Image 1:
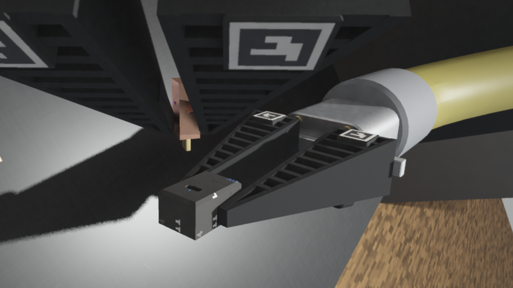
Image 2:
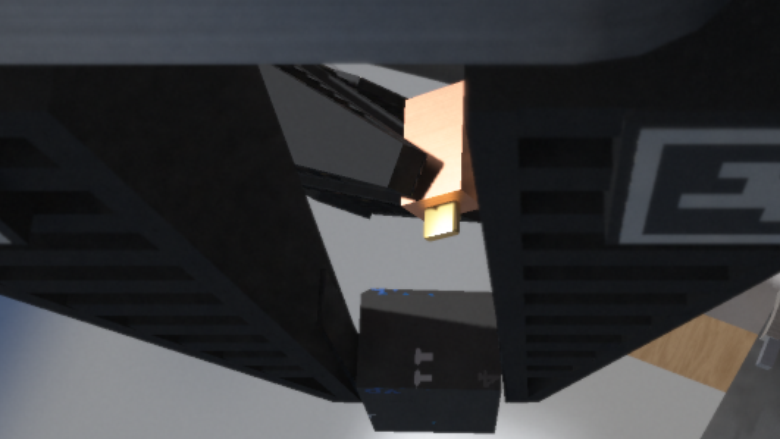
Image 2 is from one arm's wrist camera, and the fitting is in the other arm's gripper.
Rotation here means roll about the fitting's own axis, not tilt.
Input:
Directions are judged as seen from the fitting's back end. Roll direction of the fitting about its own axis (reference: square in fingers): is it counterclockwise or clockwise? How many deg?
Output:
Counterclockwise, 20 degrees

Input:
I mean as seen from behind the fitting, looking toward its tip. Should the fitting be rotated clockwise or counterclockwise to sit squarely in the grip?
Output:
Clockwise

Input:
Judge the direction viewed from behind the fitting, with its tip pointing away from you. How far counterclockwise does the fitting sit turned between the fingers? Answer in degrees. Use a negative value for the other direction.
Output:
20

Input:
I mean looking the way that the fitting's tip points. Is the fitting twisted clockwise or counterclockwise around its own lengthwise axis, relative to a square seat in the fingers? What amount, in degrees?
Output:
Counterclockwise, 20 degrees
